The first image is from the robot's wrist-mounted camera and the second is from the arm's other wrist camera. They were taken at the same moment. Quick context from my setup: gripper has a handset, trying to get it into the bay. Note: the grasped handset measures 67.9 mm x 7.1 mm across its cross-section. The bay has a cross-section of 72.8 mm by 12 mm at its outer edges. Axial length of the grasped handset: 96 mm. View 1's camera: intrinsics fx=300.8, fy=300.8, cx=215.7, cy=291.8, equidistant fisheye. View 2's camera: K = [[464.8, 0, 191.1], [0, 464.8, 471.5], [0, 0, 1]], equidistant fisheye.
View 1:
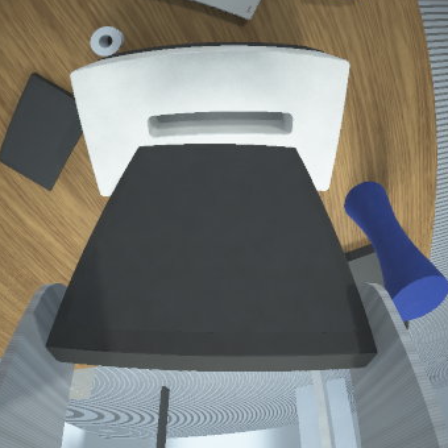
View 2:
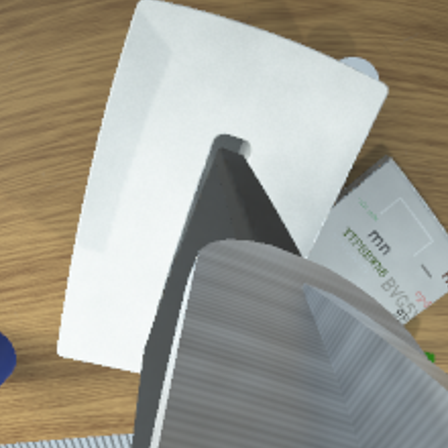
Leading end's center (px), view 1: (217, 150)
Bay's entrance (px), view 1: (220, 122)
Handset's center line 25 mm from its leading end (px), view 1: (215, 177)
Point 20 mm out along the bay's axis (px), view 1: (220, 136)
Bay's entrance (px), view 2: (199, 237)
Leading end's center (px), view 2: (188, 261)
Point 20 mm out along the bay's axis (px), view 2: (200, 260)
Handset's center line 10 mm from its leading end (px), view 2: (188, 276)
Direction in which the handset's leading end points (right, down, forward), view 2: [-0.01, -0.75, 0.66]
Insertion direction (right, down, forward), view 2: [0.00, -0.76, 0.65]
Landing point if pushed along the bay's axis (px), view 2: (188, 229)
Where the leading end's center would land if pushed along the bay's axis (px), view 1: (217, 130)
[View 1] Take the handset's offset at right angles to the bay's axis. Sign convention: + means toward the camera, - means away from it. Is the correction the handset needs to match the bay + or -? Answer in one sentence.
The correction is +.
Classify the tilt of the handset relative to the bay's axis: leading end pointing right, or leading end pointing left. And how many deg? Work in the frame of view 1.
1 deg right
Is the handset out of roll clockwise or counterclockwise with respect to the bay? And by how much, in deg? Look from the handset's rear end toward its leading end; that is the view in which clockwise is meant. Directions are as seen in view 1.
2 deg clockwise
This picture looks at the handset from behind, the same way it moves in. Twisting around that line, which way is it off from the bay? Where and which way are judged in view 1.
Clockwise.
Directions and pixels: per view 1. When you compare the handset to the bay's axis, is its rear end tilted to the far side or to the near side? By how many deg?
0 deg
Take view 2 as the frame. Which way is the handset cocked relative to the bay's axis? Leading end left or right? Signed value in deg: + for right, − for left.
0
